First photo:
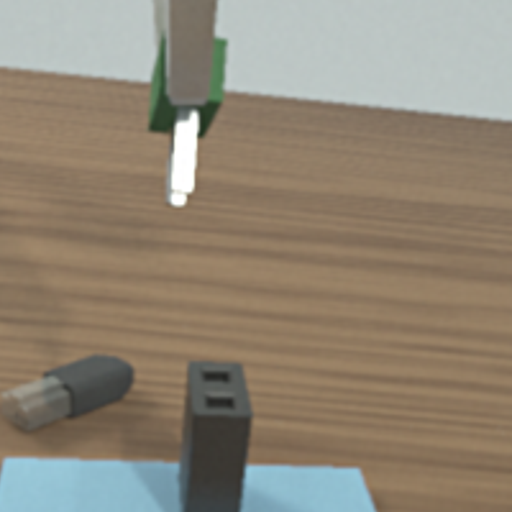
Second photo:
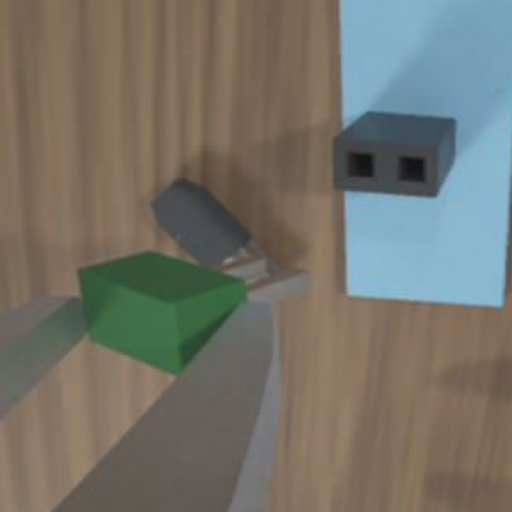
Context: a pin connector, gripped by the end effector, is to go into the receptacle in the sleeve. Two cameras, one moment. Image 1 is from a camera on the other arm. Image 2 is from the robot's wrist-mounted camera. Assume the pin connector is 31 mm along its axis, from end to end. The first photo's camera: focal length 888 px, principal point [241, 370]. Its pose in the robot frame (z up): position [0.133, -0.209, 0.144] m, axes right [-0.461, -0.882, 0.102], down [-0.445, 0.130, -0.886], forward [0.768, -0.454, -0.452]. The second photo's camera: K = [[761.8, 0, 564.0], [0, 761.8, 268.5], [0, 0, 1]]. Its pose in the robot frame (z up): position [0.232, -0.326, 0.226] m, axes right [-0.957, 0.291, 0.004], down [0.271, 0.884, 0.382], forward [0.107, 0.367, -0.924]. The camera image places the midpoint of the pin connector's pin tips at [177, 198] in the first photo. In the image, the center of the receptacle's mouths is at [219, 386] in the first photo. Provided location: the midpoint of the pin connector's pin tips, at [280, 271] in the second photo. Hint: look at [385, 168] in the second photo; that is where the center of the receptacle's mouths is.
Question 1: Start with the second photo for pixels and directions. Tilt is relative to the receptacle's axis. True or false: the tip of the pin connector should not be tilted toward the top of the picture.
False
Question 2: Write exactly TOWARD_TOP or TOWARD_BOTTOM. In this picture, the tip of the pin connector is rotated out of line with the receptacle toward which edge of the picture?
TOWARD_BOTTOM
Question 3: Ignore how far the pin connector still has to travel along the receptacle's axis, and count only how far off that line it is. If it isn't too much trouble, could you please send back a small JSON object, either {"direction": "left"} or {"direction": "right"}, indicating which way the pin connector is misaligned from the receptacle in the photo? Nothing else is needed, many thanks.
{"direction": "left"}
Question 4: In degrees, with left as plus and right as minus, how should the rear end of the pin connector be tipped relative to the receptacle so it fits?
-30°
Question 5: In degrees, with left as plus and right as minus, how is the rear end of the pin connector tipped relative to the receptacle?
+30°
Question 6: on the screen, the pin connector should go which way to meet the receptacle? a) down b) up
b
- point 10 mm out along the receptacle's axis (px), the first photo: [223, 346]
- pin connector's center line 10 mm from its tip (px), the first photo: [180, 152]
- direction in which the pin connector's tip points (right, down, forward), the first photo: [-0.07, 1.00, -0.05]
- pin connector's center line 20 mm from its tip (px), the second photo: [187, 303]
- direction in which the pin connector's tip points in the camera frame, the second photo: [0.49, -0.27, 0.83]
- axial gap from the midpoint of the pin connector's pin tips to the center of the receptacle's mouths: 38.4 mm
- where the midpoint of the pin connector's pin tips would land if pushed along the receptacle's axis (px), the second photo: [335, 210]
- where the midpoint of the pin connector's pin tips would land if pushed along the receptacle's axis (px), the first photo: [166, 359]
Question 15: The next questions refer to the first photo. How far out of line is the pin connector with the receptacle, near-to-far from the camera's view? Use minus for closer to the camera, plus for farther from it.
+11.0 mm
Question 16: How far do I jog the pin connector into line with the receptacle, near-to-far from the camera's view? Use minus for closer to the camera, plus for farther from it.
-11.0 mm
